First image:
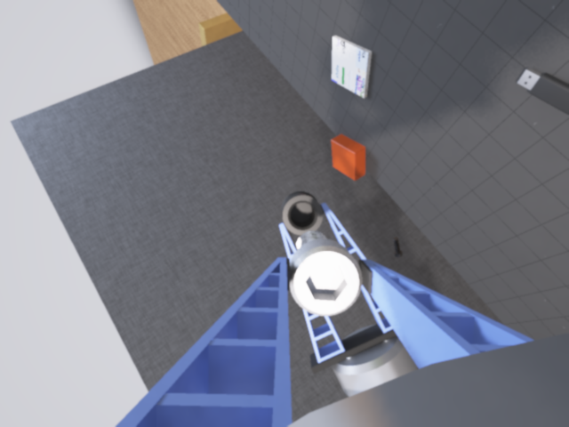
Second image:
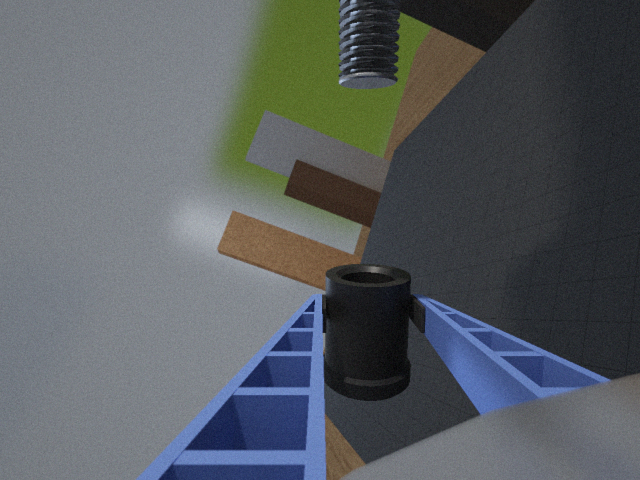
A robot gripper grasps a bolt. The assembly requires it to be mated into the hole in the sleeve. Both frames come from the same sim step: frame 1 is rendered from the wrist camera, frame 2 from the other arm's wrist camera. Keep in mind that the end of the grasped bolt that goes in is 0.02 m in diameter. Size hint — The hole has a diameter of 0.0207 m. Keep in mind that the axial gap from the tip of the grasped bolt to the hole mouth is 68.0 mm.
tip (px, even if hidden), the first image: [312, 246]
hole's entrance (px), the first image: [302, 215]
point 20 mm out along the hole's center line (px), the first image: [304, 218]
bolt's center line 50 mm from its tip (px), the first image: [322, 271]
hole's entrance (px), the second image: [367, 274]
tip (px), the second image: [367, 83]
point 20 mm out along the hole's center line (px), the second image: [368, 223]
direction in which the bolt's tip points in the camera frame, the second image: [0.01, 0.98, 0.21]
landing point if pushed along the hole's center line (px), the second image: [363, 282]
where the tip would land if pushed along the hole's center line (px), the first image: [305, 228]
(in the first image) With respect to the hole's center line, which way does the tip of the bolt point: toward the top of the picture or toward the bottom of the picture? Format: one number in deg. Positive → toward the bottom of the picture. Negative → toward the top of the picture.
-1
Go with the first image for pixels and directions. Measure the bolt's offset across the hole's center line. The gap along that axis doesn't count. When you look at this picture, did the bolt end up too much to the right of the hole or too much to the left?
right
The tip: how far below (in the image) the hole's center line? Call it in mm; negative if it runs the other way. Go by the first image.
10.7
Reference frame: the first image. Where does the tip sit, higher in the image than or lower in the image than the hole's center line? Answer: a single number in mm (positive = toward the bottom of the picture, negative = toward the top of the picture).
10.7
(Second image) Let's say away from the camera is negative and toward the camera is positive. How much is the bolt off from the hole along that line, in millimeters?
+10.9 mm
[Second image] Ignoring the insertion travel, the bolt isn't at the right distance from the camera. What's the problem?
It's too close to the camera.
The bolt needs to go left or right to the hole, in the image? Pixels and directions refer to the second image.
Right
